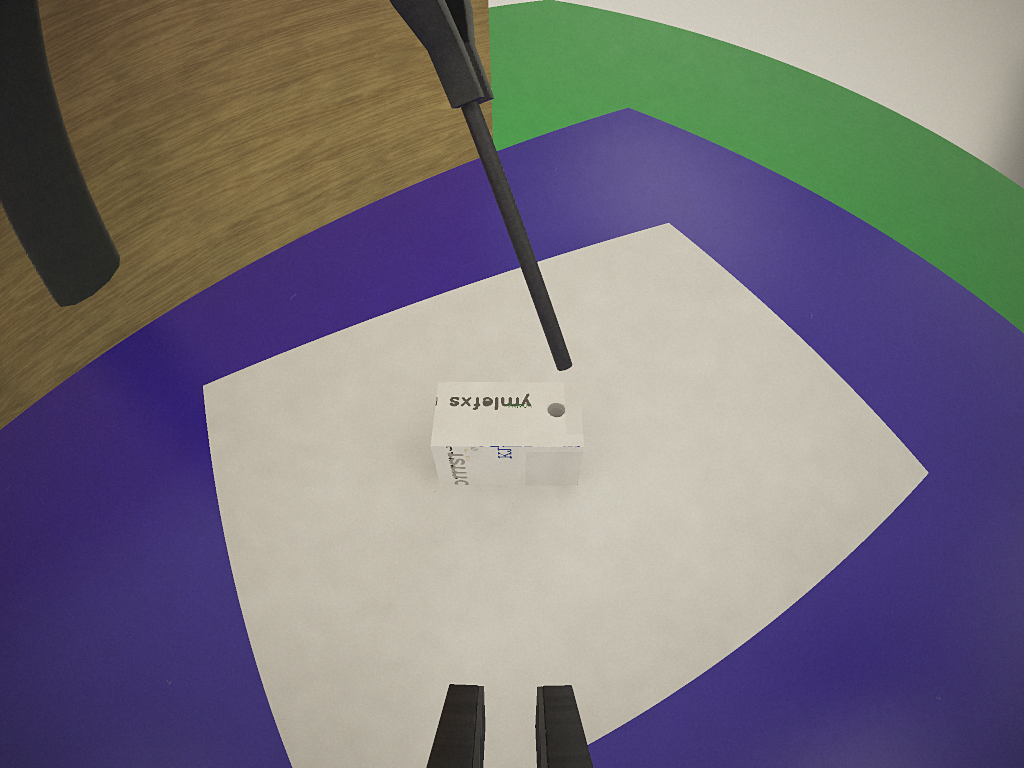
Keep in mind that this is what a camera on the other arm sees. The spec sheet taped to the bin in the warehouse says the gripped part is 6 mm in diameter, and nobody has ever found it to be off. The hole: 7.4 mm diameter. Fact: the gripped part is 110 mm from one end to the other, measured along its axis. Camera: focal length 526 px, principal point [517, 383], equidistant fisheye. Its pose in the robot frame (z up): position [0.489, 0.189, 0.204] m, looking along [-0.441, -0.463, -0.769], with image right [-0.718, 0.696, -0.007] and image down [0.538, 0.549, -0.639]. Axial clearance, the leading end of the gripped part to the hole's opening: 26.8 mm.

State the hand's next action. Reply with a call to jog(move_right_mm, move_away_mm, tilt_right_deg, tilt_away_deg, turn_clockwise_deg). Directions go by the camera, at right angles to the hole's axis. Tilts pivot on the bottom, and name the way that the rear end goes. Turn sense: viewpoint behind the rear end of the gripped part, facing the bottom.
jog(-1.8, 0.4, 22, -23, 0)
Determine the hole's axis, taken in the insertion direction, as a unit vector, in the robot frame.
[0.00, 0.00, -1.00]
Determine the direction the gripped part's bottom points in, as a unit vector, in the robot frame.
[0.05, 0.52, -0.85]
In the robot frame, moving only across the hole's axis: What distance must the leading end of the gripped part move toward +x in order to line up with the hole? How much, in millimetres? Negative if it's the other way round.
1
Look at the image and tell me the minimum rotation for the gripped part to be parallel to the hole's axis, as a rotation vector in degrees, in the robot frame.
[-32, 3, 0]
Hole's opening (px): [556, 409]
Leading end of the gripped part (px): [564, 366]
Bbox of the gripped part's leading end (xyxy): [557, 362, 572, 370]
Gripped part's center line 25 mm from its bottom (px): [543, 305]
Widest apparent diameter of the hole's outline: 18 px
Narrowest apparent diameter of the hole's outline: 14 px
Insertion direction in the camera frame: [0.01, 0.64, 0.77]
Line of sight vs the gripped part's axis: 67°
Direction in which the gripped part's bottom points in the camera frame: [0.33, 0.86, 0.39]
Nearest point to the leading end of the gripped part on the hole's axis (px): [560, 365]
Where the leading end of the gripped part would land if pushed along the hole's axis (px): [560, 410]
